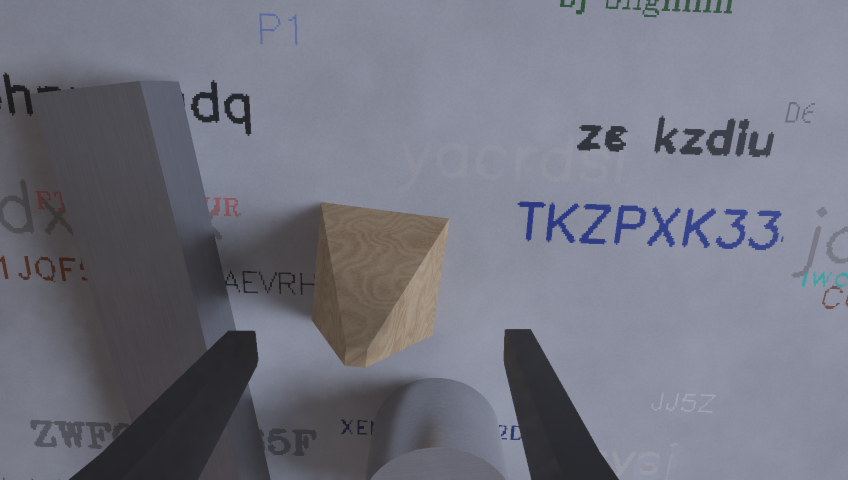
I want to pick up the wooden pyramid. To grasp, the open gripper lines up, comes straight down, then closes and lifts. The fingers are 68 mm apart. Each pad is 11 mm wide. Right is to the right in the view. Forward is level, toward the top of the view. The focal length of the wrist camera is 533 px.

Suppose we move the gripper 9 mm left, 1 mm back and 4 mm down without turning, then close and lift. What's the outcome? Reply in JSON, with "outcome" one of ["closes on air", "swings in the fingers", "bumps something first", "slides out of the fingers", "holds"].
{"outcome": "closes on air"}

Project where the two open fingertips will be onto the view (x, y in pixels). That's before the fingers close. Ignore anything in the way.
(230, 340) and (469, 339)

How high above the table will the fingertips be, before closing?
78 mm
